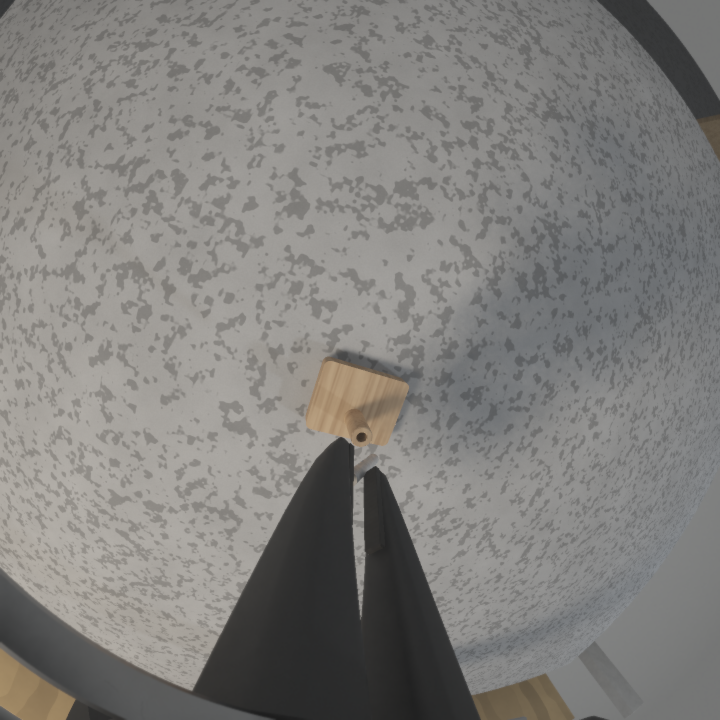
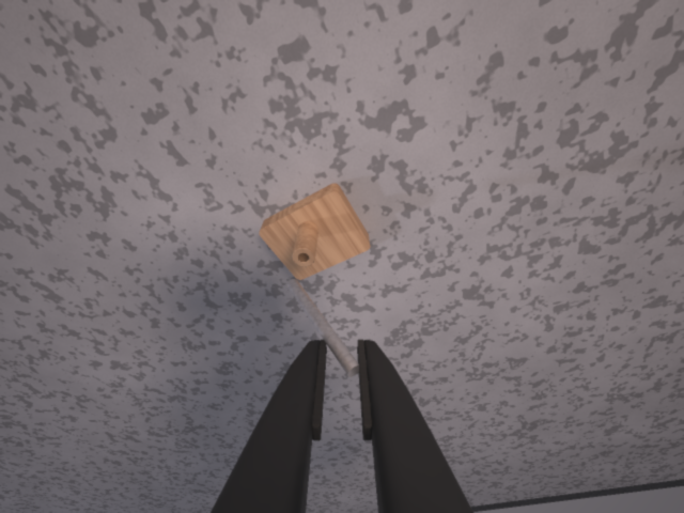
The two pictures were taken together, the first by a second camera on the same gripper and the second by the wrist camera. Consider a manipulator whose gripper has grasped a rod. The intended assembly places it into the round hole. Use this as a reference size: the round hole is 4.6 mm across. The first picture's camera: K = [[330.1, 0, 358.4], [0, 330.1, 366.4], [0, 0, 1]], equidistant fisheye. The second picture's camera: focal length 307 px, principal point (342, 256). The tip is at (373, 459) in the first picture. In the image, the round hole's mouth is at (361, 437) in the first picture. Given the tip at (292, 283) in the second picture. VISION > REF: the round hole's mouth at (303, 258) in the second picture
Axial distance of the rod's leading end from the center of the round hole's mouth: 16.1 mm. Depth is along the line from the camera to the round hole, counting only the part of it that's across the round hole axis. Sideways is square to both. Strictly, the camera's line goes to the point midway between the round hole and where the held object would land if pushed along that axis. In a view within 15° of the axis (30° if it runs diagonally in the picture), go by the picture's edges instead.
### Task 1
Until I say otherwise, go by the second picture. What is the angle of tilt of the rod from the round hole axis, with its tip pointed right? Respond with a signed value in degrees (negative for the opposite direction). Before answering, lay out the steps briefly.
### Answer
Tip at (292, 283)
30 mm back along its center line: (331, 338)
If it were straight, that would be at (279, 350)
The difference has a component of 49.5 px right
At about 3.34 px/mm, that's 49.5 / 3.34 = 14.8 mm
Its back end leans asin(14.8 / 30) = 30° that way, so its tip points left
So: -30

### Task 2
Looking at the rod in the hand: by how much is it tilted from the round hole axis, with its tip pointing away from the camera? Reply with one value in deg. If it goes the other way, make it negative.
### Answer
8
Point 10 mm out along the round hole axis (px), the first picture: (366, 448)
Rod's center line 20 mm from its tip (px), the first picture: (364, 466)
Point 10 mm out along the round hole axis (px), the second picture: (300, 273)
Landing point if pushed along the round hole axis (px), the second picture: (297, 257)
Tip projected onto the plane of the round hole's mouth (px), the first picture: (365, 441)

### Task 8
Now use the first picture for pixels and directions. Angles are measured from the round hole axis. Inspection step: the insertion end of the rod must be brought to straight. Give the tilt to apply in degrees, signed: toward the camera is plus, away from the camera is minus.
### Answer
29°

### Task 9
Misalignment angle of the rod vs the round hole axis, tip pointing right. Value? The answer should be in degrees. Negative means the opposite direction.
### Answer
11

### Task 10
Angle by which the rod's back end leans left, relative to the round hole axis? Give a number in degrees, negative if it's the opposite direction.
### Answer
11
